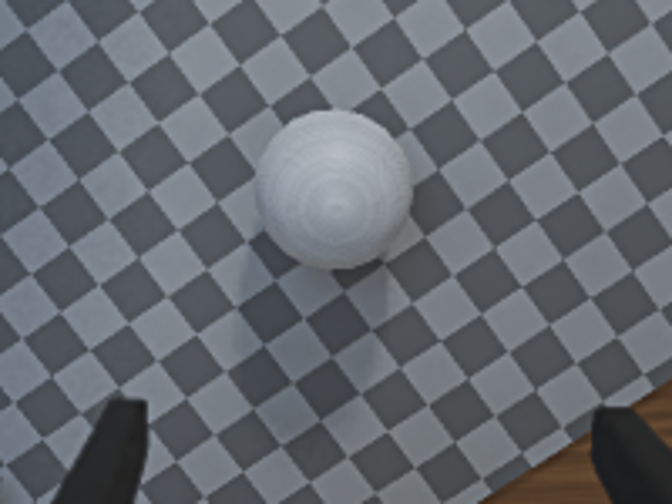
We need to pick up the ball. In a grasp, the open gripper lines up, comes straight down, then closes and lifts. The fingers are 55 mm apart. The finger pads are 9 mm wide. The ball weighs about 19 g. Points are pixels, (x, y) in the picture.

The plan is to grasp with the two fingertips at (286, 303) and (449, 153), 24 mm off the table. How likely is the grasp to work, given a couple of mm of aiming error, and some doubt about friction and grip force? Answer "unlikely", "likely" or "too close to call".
too close to call
